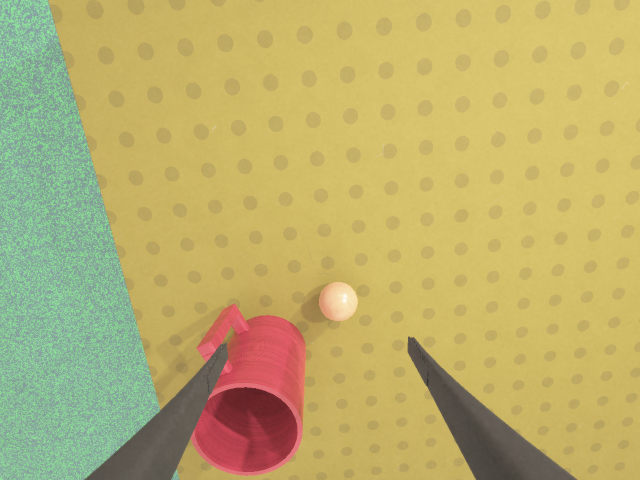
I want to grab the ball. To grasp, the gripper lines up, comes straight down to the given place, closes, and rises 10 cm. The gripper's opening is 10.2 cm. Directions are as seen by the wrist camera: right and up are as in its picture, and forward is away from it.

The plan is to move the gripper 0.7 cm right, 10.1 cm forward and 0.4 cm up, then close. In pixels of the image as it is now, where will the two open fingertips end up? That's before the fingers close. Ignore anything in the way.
(271, 302) and (380, 298)

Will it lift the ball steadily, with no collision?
Yes

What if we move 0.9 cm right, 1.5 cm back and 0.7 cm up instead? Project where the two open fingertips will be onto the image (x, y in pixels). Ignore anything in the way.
(234, 348) and (434, 341)

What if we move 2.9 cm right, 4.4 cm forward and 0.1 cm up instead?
(288, 324) and (427, 319)
